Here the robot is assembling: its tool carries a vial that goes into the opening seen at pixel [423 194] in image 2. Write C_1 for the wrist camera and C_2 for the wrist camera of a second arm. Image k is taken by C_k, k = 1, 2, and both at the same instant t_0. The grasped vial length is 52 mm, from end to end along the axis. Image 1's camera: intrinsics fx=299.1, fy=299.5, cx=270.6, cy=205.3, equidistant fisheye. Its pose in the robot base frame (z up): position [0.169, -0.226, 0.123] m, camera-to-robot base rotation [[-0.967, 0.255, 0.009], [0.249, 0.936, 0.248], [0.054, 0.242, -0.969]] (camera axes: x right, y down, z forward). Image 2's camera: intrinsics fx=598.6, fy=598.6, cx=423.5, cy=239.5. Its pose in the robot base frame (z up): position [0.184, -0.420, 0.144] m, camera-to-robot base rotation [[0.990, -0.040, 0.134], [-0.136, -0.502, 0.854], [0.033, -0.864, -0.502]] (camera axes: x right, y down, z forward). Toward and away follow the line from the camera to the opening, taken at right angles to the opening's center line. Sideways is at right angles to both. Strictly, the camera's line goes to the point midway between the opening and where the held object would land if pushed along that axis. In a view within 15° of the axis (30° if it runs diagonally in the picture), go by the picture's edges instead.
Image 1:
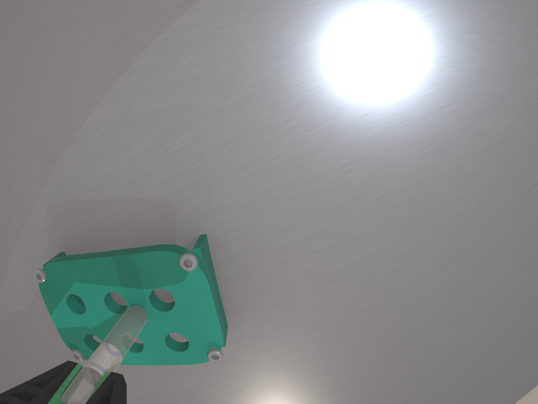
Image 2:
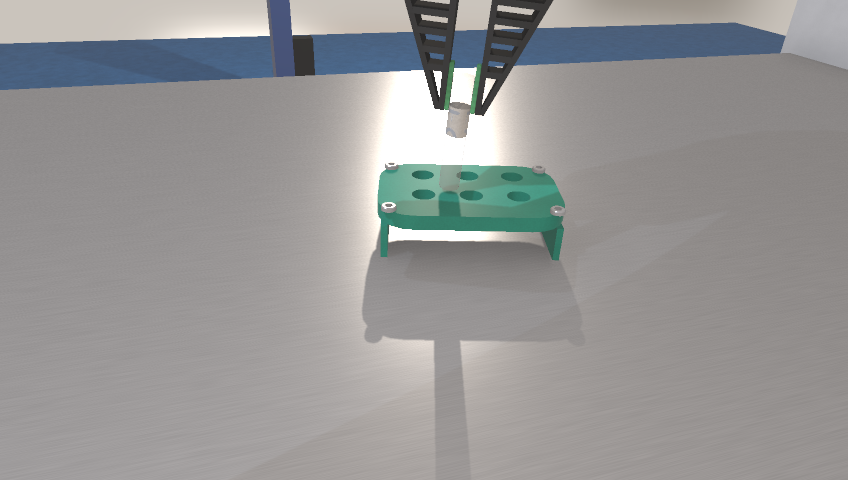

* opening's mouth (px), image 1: (161, 300)
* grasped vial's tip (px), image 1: (138, 314)
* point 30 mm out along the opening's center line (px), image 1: (138, 348)
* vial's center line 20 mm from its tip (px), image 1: (117, 343)
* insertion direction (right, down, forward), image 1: [-0.05, -0.24, 0.97]
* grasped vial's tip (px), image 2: (448, 186)
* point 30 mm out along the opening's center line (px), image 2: (425, 132)
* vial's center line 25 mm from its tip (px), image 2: (455, 136)
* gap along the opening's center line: 2.0 mm
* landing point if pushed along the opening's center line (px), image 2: (448, 190)
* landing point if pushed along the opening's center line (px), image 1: (139, 311)
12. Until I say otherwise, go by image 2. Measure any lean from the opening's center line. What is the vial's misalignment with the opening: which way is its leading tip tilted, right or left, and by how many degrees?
Left, 4 degrees
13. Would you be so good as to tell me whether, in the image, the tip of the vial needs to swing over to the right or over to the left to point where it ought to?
It needs to swing 4° over to the right.
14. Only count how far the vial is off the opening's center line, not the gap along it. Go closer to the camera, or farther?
Closer.
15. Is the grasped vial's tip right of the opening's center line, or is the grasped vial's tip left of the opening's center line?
right
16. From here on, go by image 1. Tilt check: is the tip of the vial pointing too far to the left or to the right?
right
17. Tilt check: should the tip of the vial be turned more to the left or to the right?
left
